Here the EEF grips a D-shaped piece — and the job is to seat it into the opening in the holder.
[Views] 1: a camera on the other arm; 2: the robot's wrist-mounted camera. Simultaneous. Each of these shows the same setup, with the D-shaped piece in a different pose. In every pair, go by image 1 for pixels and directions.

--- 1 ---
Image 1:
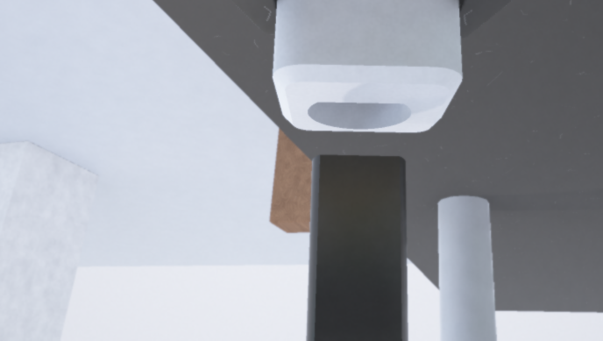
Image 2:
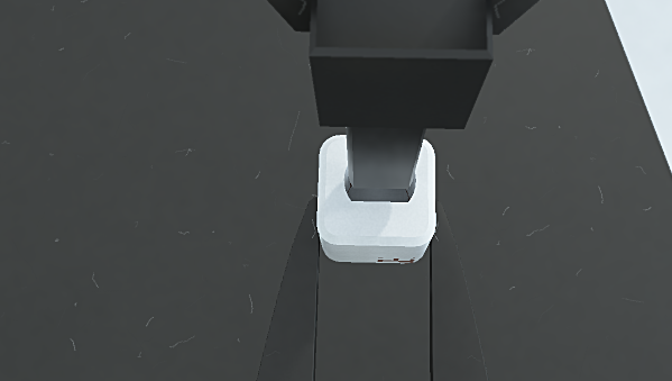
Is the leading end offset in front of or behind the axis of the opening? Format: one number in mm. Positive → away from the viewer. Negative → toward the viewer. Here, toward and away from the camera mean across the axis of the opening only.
0

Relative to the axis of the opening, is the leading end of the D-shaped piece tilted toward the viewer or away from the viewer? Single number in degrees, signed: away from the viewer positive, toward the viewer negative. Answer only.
0.0

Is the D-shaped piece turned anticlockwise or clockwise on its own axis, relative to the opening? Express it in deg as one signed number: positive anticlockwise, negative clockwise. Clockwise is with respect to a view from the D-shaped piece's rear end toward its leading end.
0.0

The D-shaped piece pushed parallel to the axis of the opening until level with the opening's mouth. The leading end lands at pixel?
x=359, y=113

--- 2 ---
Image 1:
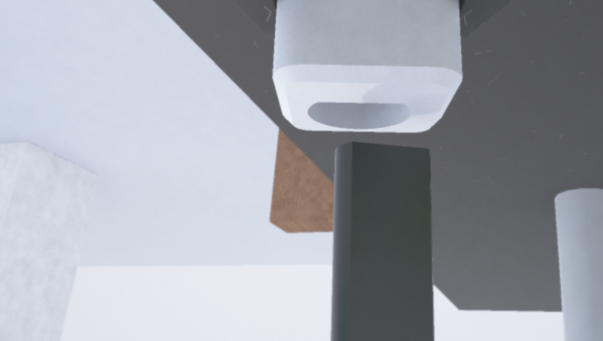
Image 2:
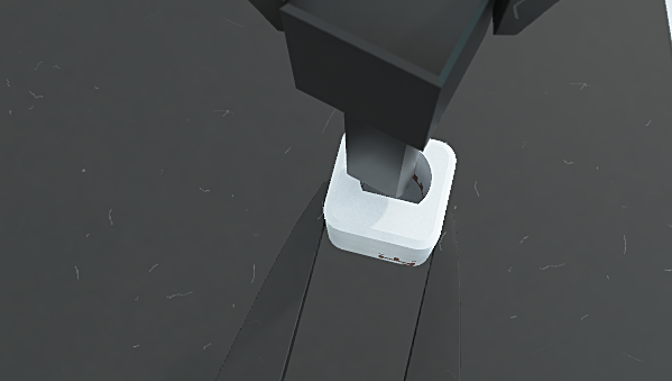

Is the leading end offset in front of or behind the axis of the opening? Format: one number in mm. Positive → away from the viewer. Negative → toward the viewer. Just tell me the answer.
-2

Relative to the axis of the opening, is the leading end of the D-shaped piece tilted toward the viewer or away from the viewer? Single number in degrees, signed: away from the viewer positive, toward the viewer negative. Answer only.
-0.1

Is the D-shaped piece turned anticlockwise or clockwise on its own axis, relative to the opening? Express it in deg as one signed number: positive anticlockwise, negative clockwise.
-14.0

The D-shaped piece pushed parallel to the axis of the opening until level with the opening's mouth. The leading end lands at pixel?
x=382, y=111

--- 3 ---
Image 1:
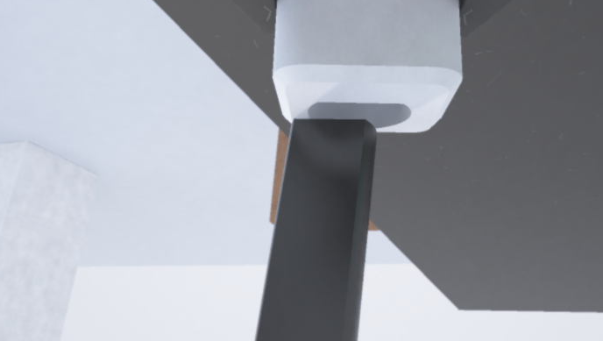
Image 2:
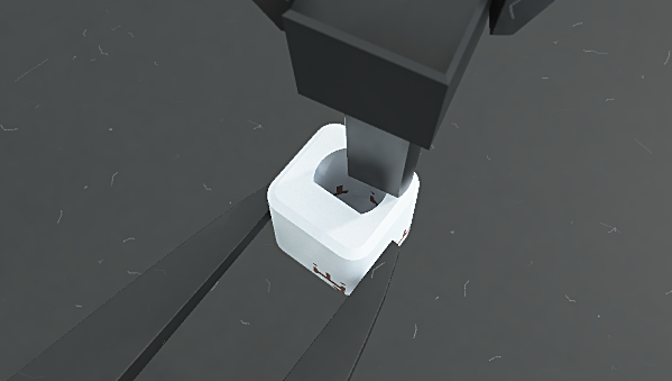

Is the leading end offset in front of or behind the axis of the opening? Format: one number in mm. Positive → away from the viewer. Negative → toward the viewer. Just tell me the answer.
+7

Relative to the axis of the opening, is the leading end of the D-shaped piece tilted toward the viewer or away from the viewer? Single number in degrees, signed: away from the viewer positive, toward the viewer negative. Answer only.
+9.8

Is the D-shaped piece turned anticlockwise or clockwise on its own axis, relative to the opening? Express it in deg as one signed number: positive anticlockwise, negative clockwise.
+11.7

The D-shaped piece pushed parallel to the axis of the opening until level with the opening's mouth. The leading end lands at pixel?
x=334, y=123
